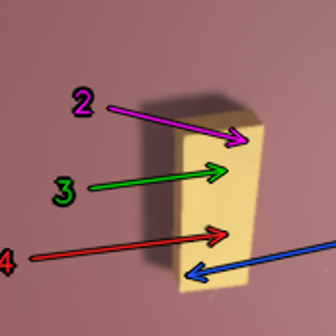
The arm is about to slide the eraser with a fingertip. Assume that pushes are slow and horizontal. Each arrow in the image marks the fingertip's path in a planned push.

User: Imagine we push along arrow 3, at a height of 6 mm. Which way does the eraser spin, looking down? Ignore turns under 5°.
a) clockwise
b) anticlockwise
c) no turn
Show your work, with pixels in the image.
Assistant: The push goes from (90, 188) to (224, 170).
In the image, it goes mostly right.
The center of mass is at (213, 206).
The push's line passes above the center of mass.
Pushing right, above the center of mass, turns it clockwise.
Answer: a
